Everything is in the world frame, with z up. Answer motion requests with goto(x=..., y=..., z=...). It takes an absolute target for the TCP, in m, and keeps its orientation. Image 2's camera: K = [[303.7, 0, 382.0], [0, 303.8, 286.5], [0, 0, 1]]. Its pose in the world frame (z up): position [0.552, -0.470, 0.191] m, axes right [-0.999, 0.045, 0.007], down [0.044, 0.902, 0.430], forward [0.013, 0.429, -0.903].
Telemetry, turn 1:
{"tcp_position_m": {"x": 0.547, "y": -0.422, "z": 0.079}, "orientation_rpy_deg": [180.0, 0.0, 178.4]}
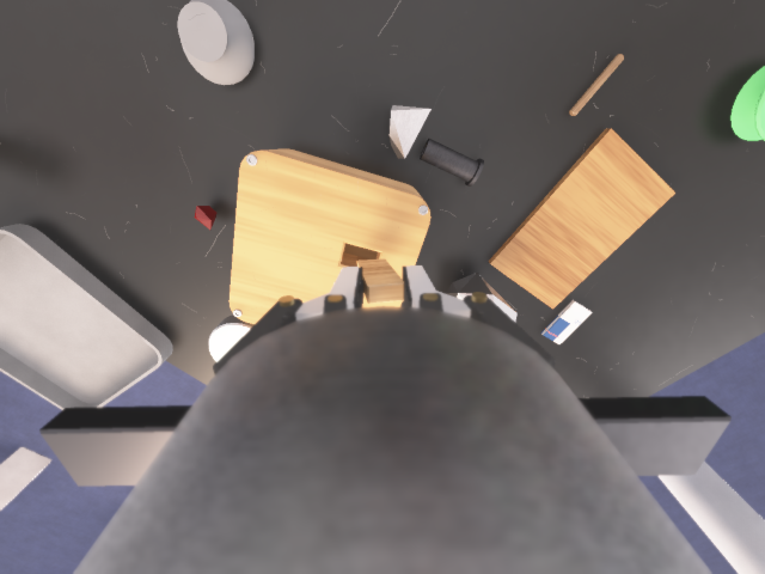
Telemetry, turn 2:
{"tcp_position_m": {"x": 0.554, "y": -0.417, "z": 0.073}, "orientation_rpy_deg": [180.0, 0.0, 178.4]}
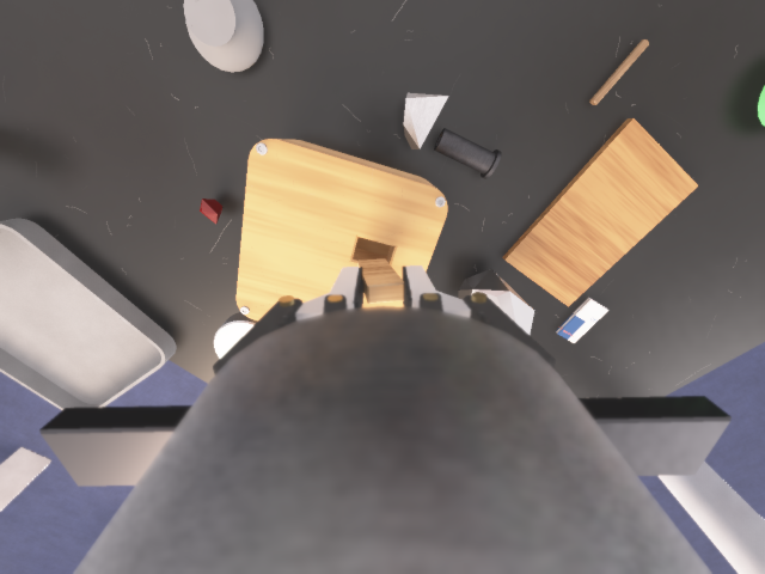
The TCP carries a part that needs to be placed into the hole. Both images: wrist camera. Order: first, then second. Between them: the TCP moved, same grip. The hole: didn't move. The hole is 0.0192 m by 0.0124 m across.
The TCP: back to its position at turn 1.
goto(x=0.547, y=-0.422, z=0.079)
